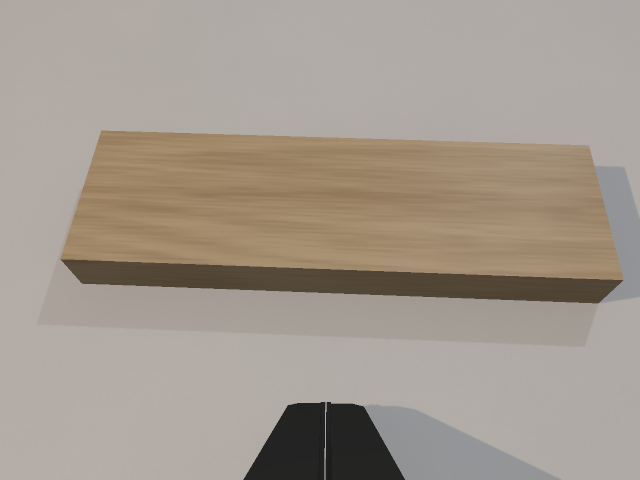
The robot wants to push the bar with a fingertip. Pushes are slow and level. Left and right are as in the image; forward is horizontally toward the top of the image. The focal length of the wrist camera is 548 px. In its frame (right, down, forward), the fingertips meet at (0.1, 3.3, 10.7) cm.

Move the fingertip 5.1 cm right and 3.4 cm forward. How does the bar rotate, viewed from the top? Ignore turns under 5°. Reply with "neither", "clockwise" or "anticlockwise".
anticlockwise

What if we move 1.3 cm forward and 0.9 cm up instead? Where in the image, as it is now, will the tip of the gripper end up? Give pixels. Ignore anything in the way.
(325, 333)

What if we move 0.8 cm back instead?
(325, 453)

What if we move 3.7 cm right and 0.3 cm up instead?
(518, 406)
